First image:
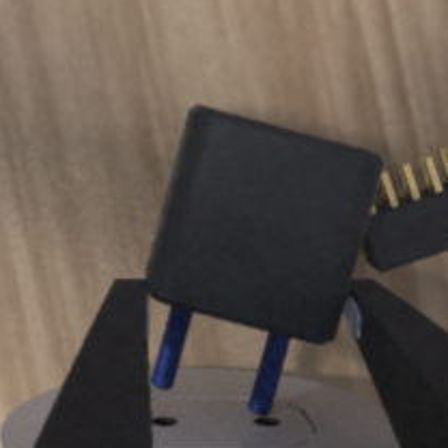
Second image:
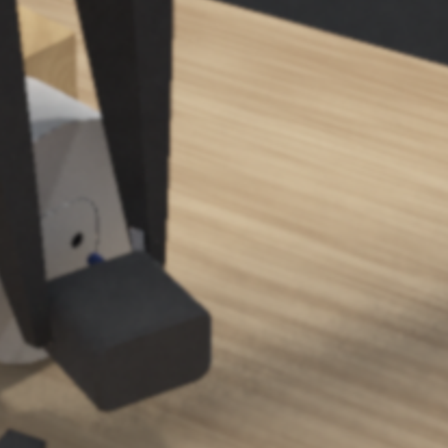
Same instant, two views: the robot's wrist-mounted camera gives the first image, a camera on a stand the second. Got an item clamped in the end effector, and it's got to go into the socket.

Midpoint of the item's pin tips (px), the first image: [209, 399]
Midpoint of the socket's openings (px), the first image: [215, 421]
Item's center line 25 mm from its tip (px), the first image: [244, 272]
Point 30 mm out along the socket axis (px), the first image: [215, 260]
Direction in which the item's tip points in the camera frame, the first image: [-0.26, 0.97, 0.04]
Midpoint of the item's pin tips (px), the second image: [62, 267]
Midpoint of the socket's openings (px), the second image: [52, 254]
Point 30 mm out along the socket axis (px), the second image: [126, 298]
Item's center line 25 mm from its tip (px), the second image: [104, 311]
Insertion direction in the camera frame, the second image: [-0.63, -0.48, 0.61]
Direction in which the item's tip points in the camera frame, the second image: [-0.40, -0.57, 0.72]
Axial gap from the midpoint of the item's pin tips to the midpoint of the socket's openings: 3 mm
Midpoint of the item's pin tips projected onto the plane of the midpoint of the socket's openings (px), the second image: [54, 263]
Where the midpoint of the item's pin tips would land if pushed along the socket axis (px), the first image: [209, 415]
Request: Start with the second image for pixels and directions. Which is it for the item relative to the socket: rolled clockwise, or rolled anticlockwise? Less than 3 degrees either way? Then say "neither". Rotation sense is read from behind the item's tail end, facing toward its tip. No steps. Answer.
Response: neither
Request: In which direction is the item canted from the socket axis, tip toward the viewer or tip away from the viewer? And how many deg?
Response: 11.7 degrees away
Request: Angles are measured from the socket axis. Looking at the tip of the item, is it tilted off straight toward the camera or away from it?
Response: Away
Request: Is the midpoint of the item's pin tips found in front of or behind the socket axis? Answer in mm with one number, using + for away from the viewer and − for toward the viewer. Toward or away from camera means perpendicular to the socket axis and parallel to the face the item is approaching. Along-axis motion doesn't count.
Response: 3
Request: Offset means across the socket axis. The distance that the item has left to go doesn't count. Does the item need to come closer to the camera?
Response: Yes.
